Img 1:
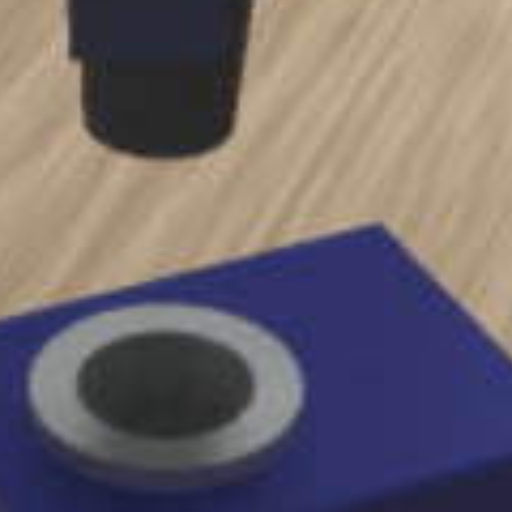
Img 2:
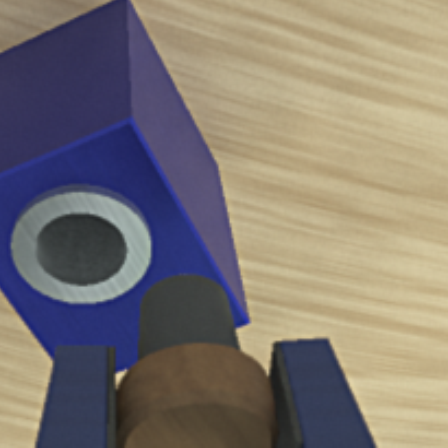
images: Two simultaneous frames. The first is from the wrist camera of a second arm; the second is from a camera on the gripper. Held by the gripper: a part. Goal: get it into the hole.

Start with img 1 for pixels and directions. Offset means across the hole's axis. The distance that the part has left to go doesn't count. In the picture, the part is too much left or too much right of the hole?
Too much left

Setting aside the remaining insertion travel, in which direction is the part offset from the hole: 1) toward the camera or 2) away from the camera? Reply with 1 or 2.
2
